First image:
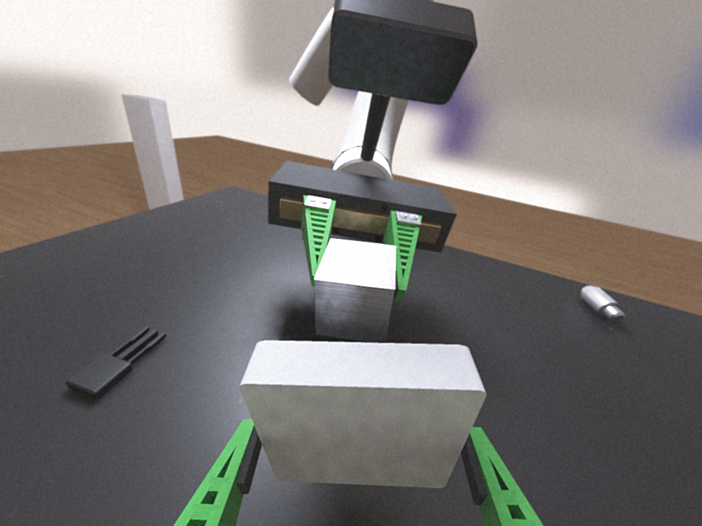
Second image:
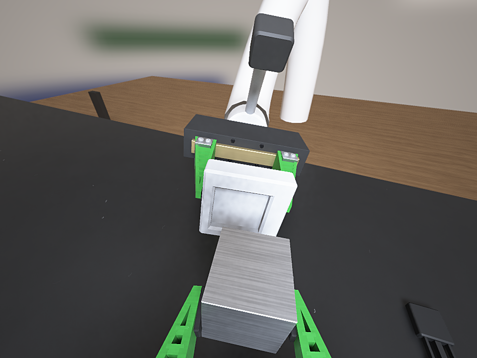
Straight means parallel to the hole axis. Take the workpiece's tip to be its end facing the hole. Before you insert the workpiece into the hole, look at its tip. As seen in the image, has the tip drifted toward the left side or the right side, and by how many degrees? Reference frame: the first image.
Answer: The left side, 6 degrees

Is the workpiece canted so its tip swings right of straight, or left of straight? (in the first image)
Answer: Left

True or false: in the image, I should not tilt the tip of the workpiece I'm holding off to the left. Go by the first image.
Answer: True

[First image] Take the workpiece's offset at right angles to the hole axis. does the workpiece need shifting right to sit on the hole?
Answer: yes

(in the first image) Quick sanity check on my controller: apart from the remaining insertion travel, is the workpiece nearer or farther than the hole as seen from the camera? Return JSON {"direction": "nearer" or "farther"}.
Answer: {"direction": "nearer"}

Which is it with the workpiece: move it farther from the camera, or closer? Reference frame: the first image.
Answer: Move it farther from the camera, 7.9 mm.
